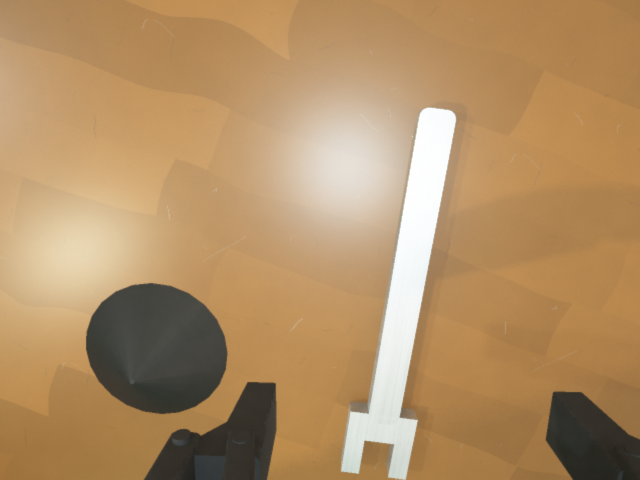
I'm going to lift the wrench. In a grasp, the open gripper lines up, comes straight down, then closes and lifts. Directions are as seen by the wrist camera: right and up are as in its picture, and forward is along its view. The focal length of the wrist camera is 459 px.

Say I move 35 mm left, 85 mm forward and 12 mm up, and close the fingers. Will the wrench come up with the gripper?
No.

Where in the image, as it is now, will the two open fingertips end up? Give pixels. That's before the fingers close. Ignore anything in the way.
[222, 322] and [394, 327]

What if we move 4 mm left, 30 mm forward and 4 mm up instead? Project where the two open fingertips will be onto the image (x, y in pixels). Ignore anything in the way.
[274, 368] and [500, 375]
